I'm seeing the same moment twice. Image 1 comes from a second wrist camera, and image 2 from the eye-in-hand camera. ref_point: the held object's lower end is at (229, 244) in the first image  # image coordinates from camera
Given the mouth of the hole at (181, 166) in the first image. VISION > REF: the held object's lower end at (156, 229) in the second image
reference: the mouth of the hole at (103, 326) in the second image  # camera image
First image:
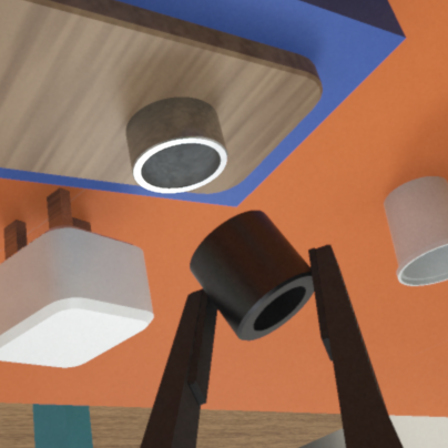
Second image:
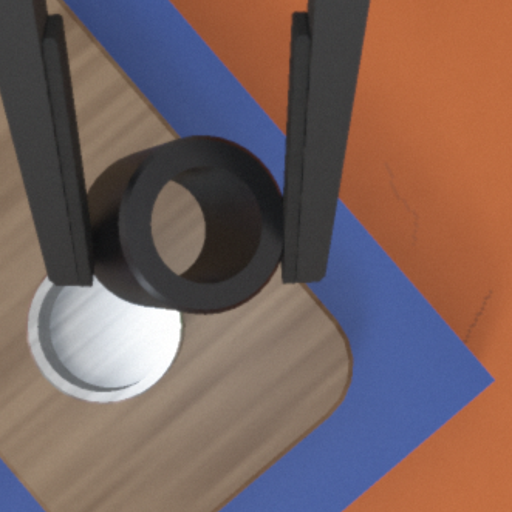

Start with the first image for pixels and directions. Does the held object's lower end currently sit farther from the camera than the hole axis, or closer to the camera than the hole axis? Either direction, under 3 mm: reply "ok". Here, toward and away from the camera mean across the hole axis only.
Closer
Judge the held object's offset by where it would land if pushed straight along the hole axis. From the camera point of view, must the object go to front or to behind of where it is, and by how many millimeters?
To behind, 13.5 mm
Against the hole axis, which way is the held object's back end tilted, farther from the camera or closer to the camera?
Closer
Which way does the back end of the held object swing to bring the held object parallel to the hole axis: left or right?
Left
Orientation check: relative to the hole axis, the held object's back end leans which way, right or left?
Right
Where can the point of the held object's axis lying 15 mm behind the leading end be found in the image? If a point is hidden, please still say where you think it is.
(273, 301)
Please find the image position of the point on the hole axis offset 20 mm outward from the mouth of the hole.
(196, 240)
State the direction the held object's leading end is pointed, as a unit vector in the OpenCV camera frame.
[-0.58, -0.65, 0.50]
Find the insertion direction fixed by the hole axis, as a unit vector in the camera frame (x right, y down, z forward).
[-0.24, -0.80, 0.55]
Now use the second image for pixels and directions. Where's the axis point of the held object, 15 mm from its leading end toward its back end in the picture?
(201, 225)
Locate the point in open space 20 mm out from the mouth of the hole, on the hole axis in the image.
(86, 326)
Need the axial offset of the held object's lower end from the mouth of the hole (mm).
29.2 mm
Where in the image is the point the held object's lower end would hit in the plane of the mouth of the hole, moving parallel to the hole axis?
(168, 247)
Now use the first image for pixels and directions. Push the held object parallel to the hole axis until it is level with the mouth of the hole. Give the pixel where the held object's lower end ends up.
(201, 128)
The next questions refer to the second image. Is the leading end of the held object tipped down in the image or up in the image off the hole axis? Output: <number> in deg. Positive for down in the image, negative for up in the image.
-3
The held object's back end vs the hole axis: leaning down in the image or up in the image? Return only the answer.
Down
